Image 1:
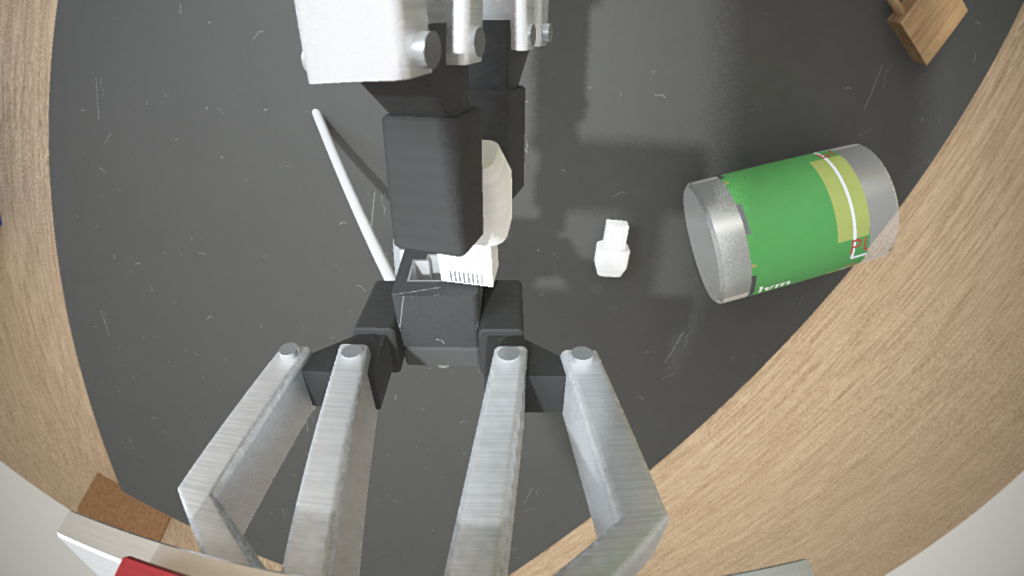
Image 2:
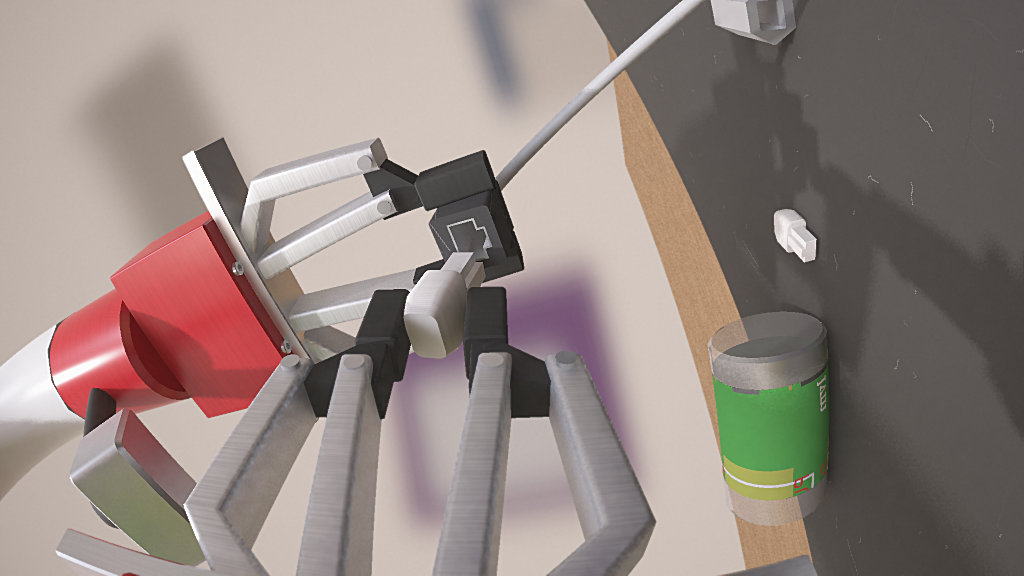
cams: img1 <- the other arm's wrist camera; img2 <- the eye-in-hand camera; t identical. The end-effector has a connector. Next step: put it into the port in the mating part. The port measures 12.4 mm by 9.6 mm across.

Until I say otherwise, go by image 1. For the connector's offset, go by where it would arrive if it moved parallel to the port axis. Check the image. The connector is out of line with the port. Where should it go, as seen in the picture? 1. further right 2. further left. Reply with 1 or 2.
2

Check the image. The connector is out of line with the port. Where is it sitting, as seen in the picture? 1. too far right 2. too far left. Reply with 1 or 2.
1

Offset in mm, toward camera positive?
4.1 mm

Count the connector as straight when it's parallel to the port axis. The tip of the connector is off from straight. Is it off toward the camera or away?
away

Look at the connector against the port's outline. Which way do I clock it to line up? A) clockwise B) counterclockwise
B

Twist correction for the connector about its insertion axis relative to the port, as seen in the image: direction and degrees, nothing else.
counterclockwise 10°
